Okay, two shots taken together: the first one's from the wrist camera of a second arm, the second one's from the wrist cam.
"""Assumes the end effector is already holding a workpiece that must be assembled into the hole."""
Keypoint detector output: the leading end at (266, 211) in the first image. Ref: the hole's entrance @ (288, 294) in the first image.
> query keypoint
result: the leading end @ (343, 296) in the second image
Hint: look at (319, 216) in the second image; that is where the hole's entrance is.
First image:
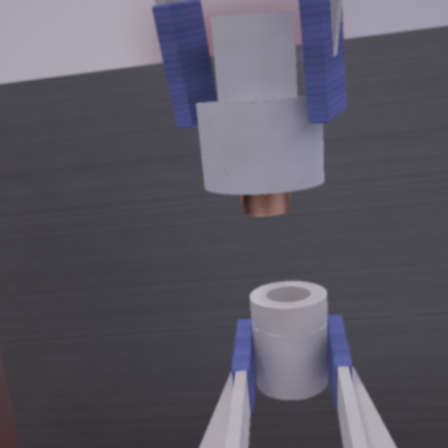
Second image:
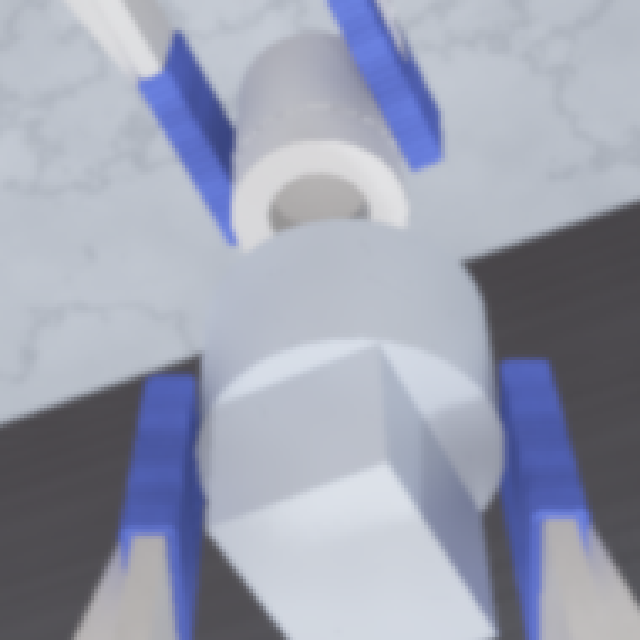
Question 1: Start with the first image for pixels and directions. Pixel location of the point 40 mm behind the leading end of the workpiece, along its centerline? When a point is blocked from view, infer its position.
(256, 61)
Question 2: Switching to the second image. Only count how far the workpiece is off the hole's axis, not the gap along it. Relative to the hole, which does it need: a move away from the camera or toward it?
away
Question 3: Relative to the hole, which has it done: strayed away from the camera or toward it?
toward
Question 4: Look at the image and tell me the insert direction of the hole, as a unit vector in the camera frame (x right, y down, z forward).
[-0.01, -0.61, 0.79]
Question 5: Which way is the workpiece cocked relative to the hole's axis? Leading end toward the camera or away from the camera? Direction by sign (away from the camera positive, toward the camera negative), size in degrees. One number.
0.0
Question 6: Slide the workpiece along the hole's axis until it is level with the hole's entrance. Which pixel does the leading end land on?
(338, 175)
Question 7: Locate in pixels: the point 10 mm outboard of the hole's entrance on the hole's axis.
(320, 256)
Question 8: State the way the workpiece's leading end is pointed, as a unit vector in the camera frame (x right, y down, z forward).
[-0.01, -0.61, 0.79]
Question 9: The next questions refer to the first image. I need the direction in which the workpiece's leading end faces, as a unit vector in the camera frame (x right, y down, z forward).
[0.05, 0.92, 0.39]
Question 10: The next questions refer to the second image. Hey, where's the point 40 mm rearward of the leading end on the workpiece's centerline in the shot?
(353, 519)
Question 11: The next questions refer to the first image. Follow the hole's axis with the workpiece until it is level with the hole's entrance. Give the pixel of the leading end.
(271, 300)
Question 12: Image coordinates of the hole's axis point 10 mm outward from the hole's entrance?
(286, 264)
